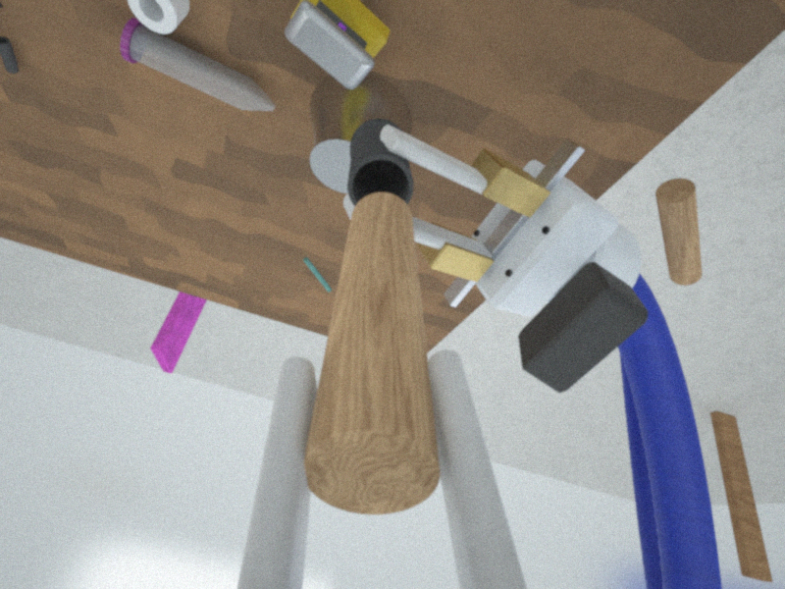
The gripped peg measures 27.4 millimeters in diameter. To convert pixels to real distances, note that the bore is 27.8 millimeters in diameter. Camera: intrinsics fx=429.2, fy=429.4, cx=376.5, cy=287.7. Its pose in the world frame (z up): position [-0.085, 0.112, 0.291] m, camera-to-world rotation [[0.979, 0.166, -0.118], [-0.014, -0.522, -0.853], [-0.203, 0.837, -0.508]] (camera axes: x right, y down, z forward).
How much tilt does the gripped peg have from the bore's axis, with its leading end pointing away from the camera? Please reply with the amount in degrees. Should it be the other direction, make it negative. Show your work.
Leading end at (381,222)
50 mm back along its center line: (379,280)
If it were straight, that would be at (384,282)
The difference has a component of 3.1 px nearer to the camera
At about 2.42 px/mm, that's 3.1 / 2.42 = 1.3 mm
Its back end leans asin(1.3 / 50) = 1° that way, so its leading end points further from the camera
Final answer: 1
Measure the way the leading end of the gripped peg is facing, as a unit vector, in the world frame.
[-0.16, -0.44, -0.88]
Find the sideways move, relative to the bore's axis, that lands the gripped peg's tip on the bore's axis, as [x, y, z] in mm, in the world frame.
[-0.5, 5.4, -2.4]
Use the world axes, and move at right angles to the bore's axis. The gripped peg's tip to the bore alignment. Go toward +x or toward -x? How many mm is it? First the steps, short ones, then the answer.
Move to the right ≈ 0.2 mm, along [0.97, 0.03, -0.23]
Move further from the camera ≈ -5.9 mm, along [0.12, -0.91, 0.40]
x: 0.2 × 0.97 + -5.9 × 0.12 = -0.5 mm
Final answer: 0.5 mm -x
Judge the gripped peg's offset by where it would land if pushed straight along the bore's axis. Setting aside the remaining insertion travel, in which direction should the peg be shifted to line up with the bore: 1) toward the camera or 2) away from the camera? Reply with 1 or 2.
1
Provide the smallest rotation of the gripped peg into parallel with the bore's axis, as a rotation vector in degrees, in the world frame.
[1, 2, -1]
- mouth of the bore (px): (380,187)
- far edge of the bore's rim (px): (381,214)
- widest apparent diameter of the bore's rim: 57 px
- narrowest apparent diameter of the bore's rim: 54 px
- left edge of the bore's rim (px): (352,189)
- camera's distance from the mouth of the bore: 21.6 cm
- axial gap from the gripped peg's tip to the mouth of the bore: 26.4 mm
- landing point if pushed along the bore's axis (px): (380,199)
